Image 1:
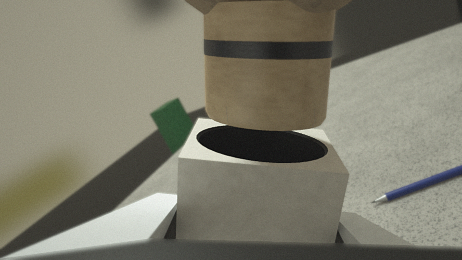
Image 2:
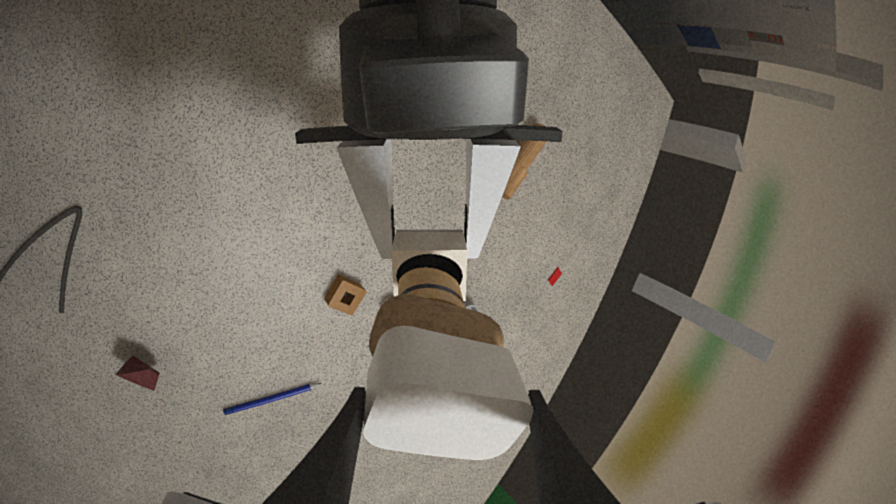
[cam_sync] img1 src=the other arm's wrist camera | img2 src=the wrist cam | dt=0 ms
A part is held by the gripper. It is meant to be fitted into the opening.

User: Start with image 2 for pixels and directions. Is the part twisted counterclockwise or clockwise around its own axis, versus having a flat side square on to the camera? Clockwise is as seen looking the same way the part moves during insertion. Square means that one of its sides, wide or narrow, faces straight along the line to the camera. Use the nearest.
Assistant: Clockwise
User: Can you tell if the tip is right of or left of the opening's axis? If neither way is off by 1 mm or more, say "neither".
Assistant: neither
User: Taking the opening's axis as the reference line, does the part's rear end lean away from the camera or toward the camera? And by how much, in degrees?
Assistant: Away, 2°
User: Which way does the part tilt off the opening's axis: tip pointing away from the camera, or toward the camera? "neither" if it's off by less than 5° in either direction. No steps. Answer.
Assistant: neither
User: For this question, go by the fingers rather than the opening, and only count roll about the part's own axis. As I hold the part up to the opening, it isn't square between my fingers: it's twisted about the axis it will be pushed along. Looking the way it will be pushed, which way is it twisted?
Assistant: Clockwise
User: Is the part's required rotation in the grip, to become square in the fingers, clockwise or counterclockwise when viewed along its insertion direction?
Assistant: Counterclockwise
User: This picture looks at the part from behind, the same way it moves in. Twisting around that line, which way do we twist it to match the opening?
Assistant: Counterclockwise.
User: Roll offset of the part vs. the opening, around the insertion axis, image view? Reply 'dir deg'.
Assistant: cw 20
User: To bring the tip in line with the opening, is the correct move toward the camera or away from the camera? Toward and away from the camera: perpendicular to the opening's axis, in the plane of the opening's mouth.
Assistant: Toward
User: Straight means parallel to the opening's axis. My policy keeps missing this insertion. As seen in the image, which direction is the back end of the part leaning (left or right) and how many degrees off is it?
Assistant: Right, 4 degrees
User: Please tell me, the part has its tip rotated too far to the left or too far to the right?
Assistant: Too far to the left.
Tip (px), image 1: (263, 117)
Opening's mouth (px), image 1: (261, 141)
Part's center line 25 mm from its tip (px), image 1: (266, 14)
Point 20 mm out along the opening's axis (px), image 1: (270, 61)
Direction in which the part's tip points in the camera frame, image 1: [0.00, 0.96, 0.30]
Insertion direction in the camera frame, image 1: [-0.08, 0.94, 0.33]
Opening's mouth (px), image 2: (429, 276)
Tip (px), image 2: (429, 288)
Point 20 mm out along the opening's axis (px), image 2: (429, 297)
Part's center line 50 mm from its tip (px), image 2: (439, 357)
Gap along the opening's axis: 5 mm
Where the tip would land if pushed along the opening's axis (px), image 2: (429, 283)
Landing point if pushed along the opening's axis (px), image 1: (261, 136)
